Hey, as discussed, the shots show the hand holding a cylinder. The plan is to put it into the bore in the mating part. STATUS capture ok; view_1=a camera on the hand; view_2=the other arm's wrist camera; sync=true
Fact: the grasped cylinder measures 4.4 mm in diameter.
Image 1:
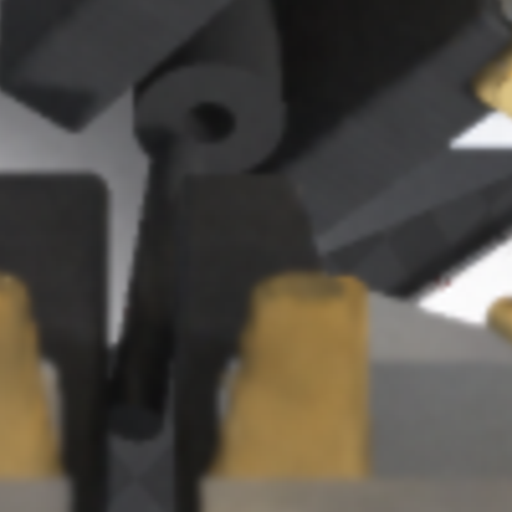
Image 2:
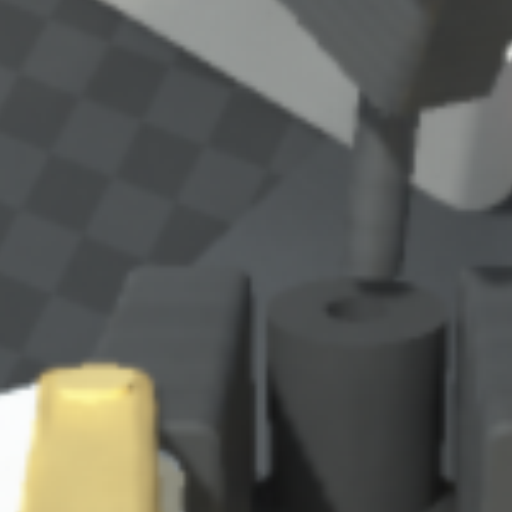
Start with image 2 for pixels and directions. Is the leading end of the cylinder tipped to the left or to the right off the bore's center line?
Left
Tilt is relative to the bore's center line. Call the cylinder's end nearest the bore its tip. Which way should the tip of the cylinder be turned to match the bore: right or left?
Right
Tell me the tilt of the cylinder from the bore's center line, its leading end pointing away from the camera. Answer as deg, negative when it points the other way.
-5
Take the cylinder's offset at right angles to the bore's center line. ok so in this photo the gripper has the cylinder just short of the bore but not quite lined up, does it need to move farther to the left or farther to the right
farther to the left
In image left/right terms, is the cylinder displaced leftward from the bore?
No
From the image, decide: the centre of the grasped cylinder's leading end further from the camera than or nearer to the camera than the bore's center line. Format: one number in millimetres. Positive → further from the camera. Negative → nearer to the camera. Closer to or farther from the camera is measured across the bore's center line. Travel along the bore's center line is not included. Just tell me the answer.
2.9
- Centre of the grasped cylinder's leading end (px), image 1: (177, 152)
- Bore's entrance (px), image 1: (208, 123)
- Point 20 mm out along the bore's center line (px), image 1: (214, 297)
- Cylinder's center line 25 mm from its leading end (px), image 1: (141, 377)
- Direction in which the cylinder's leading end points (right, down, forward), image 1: [0.10, -0.77, 0.63]
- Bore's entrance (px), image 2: (357, 309)
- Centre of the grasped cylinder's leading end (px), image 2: (371, 270)
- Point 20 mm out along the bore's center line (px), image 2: (360, 21)
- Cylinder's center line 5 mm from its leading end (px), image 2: (378, 201)
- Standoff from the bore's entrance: 1.8 mm
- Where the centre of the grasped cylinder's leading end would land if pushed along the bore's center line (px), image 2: (371, 294)
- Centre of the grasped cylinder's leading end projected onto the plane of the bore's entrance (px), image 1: (177, 137)
